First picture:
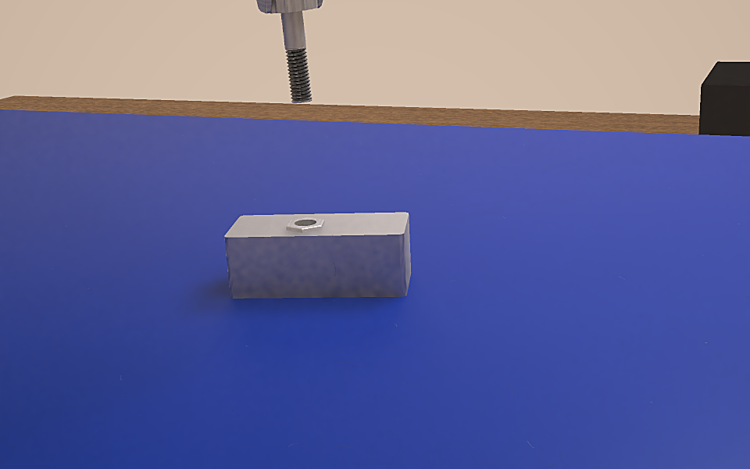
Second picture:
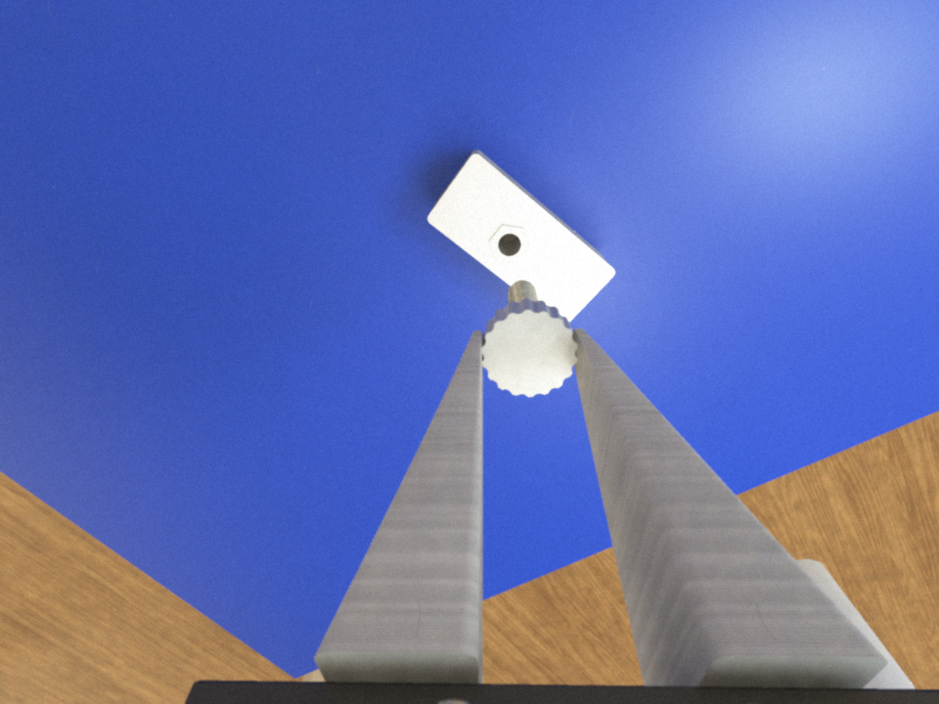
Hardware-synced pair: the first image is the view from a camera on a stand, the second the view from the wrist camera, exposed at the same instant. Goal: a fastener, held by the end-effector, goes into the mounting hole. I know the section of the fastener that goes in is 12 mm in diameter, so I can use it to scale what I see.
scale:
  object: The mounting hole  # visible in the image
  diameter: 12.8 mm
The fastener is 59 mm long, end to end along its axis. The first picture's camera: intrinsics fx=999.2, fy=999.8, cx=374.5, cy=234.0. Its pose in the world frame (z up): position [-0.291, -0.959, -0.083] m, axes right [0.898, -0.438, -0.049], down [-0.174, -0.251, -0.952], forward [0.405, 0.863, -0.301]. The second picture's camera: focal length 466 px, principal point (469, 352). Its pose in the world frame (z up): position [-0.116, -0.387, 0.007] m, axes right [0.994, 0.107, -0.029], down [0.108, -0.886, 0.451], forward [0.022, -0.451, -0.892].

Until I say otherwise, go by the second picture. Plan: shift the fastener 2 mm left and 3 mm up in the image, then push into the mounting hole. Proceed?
Not yet. Tilt the fastener's tail end 2.2 deg right, pivoting on its tip. Then make that move, and push it straight in.
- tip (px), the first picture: (302, 101)
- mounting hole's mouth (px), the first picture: (305, 222)
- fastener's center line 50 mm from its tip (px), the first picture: (291, 8)
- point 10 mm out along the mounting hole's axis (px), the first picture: (304, 205)
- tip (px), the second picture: (522, 292)
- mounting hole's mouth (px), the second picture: (509, 244)
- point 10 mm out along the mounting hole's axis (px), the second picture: (510, 249)
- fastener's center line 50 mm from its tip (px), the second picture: (527, 342)
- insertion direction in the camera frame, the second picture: [0.03, -0.45, 0.89]
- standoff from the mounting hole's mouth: 70 mm
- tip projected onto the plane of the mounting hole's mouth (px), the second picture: (513, 249)
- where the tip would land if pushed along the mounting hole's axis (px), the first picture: (310, 223)
